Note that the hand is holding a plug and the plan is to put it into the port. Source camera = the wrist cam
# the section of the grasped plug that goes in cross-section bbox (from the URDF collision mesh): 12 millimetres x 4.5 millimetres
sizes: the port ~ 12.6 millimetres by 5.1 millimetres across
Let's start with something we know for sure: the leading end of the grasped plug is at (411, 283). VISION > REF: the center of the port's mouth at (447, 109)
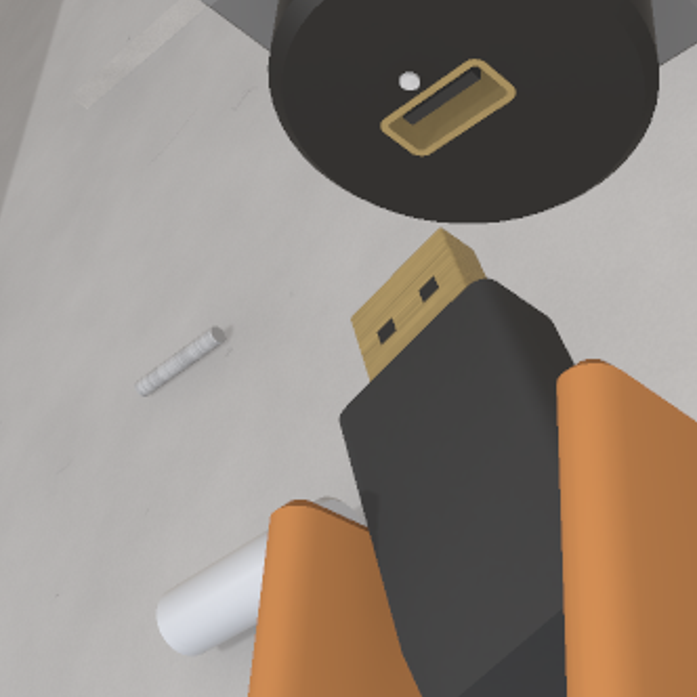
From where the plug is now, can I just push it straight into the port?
No. Tilt the plug's back end 15° left and 16° farther from the camera, pivoting on its tip. Shift the plug 3 mm right and 2 mm farther from the camera. Then push it straight in.
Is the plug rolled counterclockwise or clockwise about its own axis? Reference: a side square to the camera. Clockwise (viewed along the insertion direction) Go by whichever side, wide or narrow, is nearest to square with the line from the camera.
Counterclockwise
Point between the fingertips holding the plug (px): (498, 478)
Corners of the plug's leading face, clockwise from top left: (439, 224), (474, 249), (385, 339), (348, 317)
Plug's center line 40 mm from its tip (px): (551, 644)
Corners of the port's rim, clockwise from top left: (386, 125), (475, 63), (510, 92), (420, 151)
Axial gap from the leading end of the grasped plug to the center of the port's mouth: 24 mm
